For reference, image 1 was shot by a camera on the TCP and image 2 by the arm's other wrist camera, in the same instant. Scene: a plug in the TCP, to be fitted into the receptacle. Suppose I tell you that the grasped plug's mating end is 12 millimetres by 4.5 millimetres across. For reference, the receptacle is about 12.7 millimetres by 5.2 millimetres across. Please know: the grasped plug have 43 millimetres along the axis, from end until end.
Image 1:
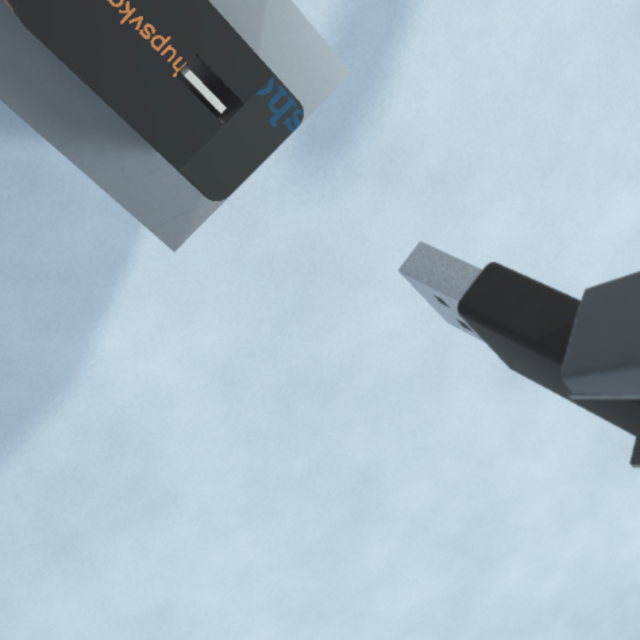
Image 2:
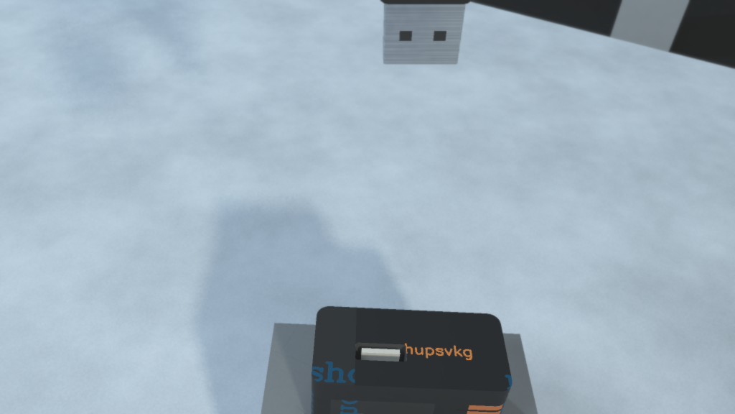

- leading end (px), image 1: (434, 282)
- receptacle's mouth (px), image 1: (210, 89)
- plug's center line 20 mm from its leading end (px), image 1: (549, 340)
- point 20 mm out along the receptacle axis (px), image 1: (251, 127)
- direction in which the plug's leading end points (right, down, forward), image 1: [-0.61, -0.37, 0.70]
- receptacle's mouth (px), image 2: (381, 352)
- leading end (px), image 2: (419, 56)
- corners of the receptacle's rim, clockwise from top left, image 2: (355, 342), (406, 344), (406, 361), (355, 359)
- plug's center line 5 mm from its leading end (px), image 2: (421, 30)
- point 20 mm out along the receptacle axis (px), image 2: (387, 298)
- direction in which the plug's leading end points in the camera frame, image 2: [0.00, 0.62, 0.78]
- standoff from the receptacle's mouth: 80.8 mm
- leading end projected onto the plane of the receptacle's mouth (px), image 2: (381, 356)
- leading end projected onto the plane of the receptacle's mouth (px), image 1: (215, 84)
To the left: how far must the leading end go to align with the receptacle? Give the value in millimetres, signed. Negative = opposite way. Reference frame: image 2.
0.2
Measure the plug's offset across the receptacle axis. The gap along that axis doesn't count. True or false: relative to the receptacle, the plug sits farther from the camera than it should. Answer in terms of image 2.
False
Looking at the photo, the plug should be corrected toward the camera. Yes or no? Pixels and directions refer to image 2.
No
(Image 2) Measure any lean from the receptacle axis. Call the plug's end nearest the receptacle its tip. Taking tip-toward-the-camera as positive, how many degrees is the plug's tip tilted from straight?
-12 degrees
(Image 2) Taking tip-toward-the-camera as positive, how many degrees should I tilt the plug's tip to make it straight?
12 degrees
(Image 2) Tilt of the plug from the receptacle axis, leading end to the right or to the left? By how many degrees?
right, 2 degrees
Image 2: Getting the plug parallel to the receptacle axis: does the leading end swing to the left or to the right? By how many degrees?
left, 2 degrees
